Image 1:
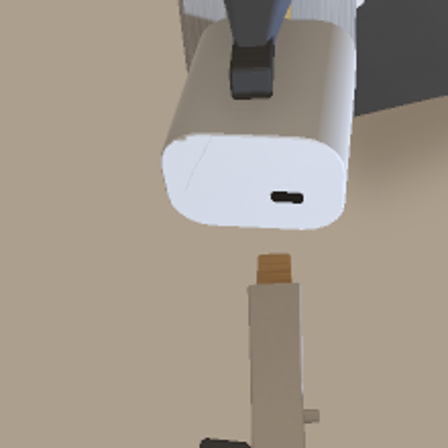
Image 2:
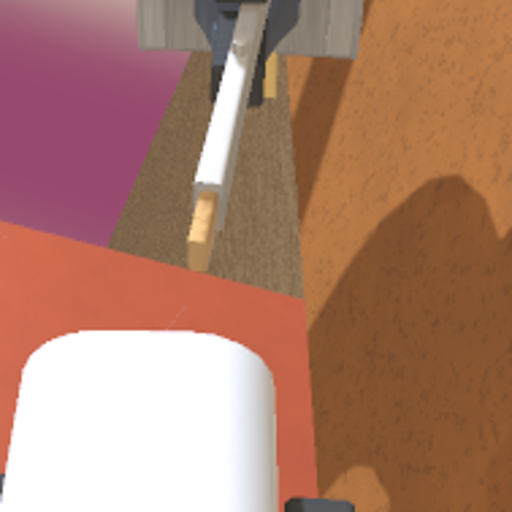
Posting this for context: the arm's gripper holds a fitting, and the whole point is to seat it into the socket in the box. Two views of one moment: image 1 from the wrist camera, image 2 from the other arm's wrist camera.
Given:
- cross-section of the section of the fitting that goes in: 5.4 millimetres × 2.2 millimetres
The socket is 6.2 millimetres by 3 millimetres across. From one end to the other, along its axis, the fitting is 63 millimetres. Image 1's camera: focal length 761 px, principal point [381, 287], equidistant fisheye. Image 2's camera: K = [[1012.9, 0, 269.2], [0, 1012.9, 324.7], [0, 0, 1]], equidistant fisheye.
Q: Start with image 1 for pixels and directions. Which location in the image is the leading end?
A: [274, 258]
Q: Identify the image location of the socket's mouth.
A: [287, 197]
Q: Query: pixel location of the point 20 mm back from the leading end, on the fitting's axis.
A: [276, 355]
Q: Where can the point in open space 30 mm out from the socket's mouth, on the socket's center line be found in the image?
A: [267, 334]
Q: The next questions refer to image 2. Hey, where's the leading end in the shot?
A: [197, 256]
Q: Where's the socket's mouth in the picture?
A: [119, 401]
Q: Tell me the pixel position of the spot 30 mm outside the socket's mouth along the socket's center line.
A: [141, 199]
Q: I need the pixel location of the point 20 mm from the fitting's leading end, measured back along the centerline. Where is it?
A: [226, 130]
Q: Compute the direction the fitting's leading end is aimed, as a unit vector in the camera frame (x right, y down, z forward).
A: [-0.13, 0.81, -0.57]
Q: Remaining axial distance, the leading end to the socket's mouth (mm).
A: 19.9 mm
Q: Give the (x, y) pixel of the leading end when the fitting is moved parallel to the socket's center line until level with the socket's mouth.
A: [191, 400]
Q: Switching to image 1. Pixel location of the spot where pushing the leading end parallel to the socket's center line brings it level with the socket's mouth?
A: [287, 170]
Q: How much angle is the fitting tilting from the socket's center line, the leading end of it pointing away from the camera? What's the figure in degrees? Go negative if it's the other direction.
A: 9
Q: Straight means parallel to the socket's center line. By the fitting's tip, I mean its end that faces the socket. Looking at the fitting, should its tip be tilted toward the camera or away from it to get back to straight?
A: toward
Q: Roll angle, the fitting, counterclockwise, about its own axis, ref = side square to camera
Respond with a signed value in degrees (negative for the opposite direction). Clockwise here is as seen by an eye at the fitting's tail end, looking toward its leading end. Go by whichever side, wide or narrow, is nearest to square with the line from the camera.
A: 3
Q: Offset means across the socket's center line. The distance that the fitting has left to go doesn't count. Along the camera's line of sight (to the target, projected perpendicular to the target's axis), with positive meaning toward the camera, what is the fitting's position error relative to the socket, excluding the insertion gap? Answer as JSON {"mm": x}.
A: {"mm": 7.0}
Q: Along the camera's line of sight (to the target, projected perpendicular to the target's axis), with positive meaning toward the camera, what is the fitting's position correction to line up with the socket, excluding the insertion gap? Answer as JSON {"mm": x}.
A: {"mm": -7.0}
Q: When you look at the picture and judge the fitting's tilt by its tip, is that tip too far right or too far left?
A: The tip is too far left.
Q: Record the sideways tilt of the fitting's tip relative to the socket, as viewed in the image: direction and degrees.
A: Left, 6°
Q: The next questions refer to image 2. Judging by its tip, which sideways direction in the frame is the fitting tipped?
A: Left
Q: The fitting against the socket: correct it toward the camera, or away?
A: away
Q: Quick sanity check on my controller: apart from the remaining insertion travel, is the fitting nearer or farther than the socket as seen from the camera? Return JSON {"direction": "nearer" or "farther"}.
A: {"direction": "nearer"}
